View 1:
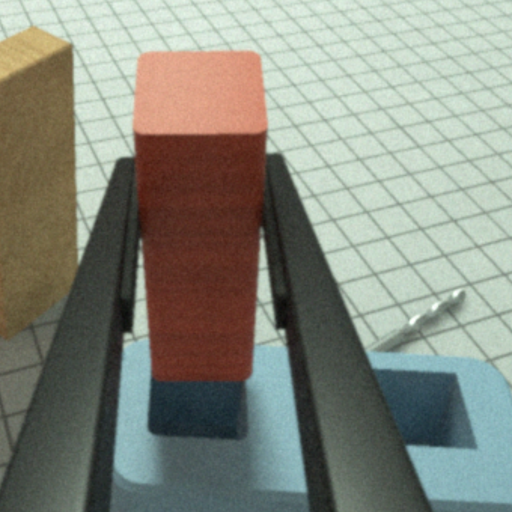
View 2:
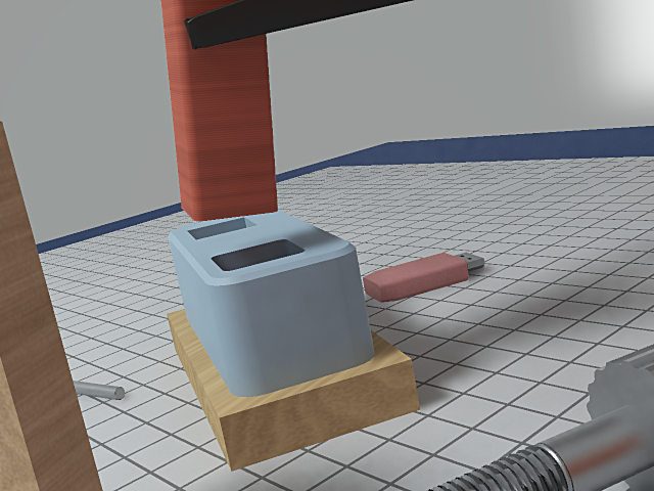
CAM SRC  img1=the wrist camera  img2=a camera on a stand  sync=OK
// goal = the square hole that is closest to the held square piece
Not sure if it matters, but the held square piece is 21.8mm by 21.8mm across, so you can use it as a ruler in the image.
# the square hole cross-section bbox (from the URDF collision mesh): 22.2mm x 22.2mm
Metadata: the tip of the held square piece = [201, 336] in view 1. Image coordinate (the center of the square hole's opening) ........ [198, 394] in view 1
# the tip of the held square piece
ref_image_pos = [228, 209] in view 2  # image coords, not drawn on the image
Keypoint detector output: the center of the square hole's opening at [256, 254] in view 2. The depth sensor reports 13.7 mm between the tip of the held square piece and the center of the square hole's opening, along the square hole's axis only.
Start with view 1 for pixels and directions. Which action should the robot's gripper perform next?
Tilt the held square piece's upper end 3 degrees right and 7 degrees away from the camera, pivoting on its tip. Shift the held square piece 5 mm toward the camera. Then push it straight in.
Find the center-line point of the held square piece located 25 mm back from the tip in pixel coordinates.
[200, 265]
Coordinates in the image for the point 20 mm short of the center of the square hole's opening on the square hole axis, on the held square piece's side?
[203, 334]
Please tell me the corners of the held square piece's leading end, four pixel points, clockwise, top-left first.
[154, 296], [247, 296], [253, 380], [150, 381]
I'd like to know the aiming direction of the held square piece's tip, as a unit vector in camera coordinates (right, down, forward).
[0.02, 0.76, 0.64]
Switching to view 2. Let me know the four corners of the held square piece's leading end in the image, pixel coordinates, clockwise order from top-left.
[180, 206], [257, 197], [280, 211], [195, 222]
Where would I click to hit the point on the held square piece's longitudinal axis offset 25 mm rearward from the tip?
[220, 112]
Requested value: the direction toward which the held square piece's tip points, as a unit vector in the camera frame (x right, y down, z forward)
[0.05, 0.97, 0.25]
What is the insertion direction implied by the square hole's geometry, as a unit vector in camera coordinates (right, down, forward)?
[0.18, 0.96, 0.22]
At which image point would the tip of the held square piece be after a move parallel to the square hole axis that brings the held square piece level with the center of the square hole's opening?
[239, 258]
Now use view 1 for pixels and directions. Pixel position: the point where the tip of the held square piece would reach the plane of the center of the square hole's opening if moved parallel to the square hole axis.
[197, 376]
